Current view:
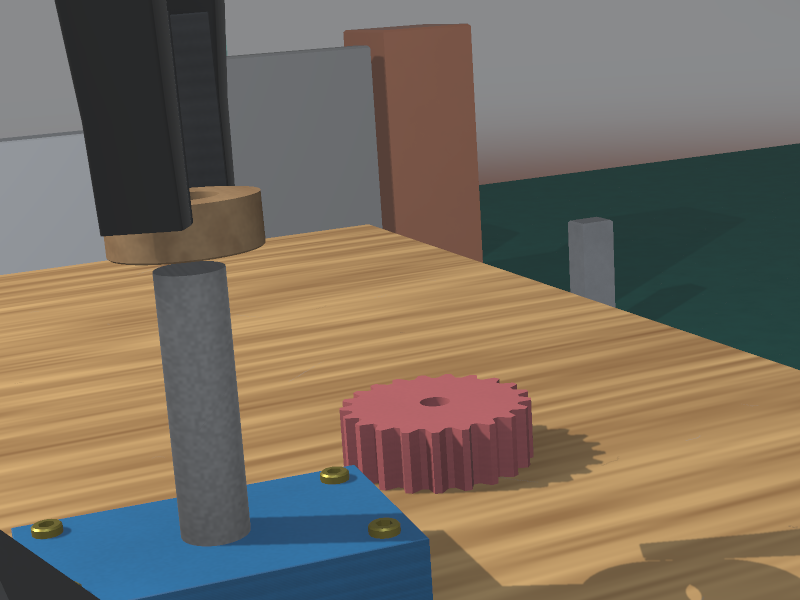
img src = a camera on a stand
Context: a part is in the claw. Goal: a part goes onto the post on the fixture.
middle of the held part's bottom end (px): (186,250)
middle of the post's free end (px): (189,268)
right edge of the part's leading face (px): (265,242)
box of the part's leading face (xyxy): [106, 237, 265, 265]
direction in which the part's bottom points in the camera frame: [0.08, 0.98, 0.20]
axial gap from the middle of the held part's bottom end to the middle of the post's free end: 2.7 mm
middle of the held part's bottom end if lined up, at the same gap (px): (187,251)
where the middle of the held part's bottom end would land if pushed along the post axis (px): (188,267)

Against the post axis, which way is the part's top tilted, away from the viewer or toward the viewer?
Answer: away

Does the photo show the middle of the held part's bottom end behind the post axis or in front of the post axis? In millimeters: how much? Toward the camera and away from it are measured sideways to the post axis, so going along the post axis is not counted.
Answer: behind, 1.0 mm

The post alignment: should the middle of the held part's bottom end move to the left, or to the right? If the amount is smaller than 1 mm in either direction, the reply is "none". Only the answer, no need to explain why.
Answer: none
